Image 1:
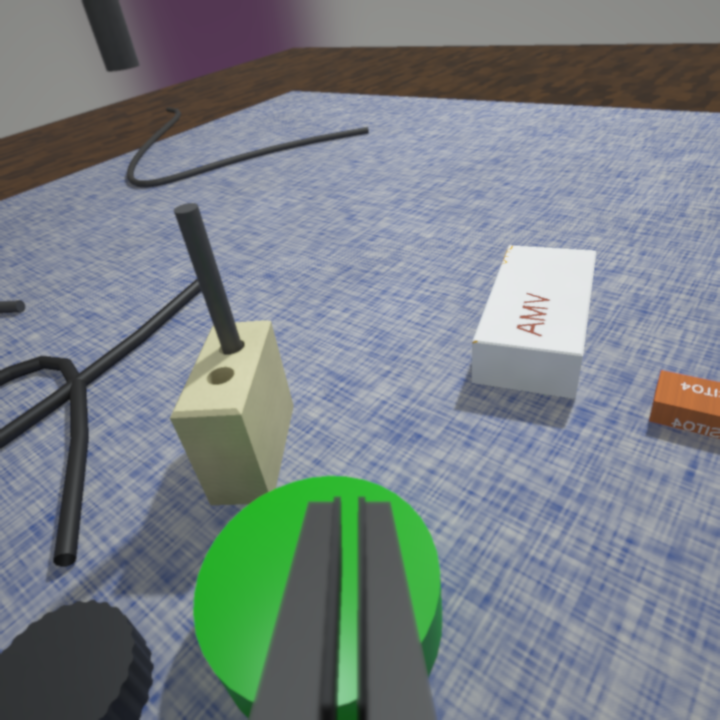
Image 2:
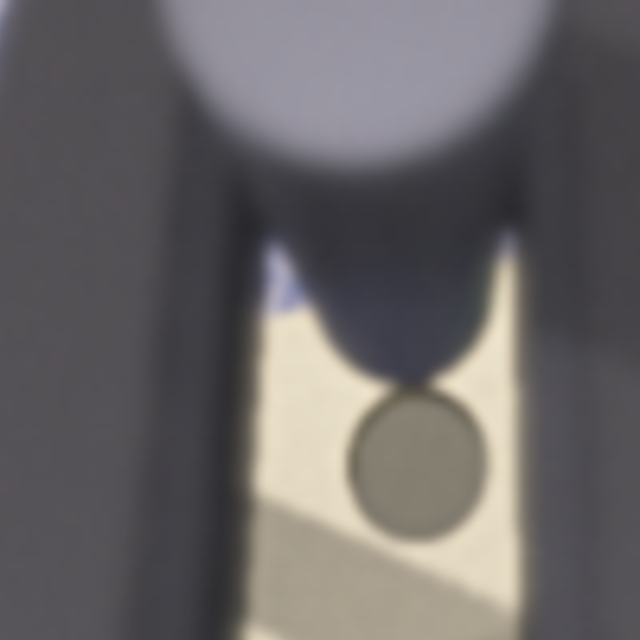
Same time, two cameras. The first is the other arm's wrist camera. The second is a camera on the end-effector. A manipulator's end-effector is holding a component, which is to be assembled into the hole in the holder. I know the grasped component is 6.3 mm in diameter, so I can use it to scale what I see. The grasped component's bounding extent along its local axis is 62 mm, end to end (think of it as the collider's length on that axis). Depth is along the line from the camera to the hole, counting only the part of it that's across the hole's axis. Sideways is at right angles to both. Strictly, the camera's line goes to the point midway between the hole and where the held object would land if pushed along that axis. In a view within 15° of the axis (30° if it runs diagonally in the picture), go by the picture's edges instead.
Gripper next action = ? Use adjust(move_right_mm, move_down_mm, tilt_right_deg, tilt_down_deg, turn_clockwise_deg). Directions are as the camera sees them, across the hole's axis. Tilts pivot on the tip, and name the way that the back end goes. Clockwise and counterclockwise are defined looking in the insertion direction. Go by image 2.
adjust(-0.2, 3.4, 0, 1, 0)
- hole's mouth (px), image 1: (220, 375)
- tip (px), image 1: (123, 67)
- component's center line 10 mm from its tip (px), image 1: (102, 6)
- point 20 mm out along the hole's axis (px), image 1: (199, 317)
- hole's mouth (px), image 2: (418, 463)
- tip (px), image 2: (403, 286)
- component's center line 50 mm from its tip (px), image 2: (371, 62)
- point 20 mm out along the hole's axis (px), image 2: (414, 452)
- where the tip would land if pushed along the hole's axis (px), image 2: (421, 395)
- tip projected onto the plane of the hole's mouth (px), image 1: (231, 377)
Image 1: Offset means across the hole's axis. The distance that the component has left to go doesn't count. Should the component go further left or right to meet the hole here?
left
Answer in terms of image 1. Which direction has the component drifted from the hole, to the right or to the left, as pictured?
It has drifted to the right.
